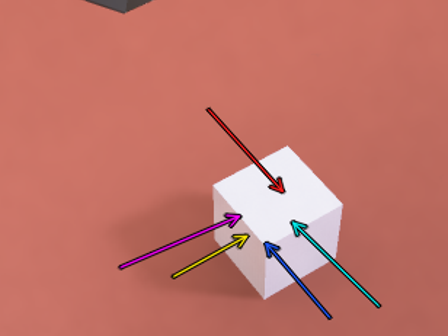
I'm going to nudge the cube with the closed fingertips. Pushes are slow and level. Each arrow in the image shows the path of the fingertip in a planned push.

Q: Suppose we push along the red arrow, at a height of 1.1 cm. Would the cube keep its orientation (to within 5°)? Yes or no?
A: No
